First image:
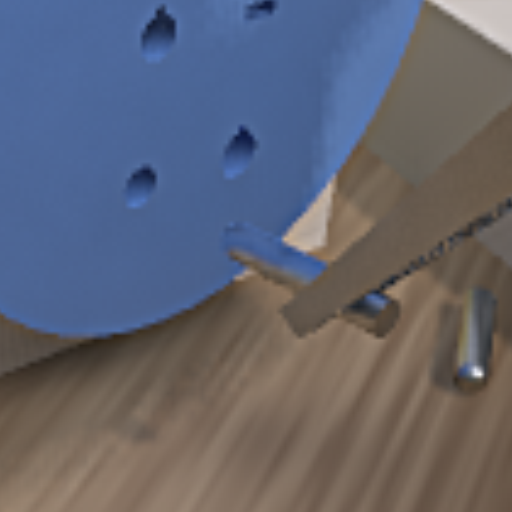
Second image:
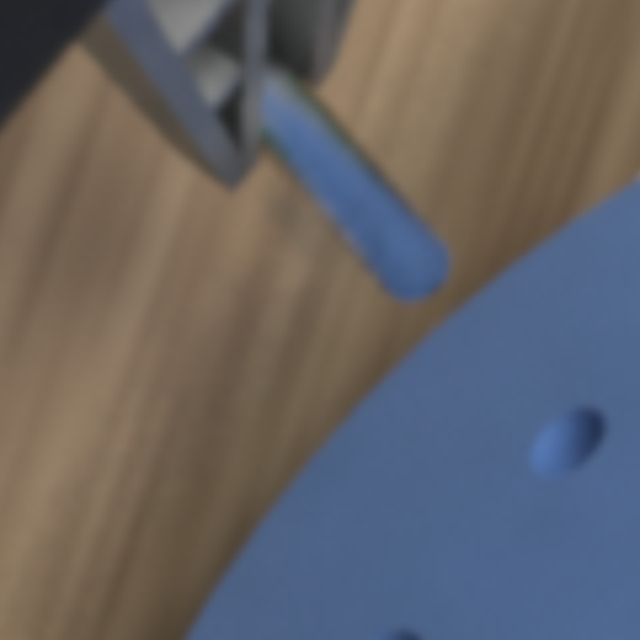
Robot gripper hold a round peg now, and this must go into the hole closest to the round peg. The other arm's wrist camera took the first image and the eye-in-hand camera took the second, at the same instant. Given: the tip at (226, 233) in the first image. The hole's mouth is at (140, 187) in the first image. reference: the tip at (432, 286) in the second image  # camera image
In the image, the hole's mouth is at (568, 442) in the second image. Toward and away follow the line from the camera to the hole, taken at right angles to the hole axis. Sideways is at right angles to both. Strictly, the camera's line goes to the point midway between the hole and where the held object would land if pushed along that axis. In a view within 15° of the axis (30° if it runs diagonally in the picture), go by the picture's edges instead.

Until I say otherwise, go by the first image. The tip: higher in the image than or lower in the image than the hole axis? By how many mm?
Lower, 0.1 mm
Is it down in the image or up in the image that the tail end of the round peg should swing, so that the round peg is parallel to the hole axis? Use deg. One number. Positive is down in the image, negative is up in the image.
0
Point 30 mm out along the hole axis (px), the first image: (272, 257)
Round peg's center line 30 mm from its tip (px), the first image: (371, 310)
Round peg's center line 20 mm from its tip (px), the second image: (284, 118)
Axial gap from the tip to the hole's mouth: 20.1 mm
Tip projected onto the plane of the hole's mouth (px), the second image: (569, 441)
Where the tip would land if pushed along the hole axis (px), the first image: (139, 187)
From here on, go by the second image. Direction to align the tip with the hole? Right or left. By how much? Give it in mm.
Left, 0.1 mm
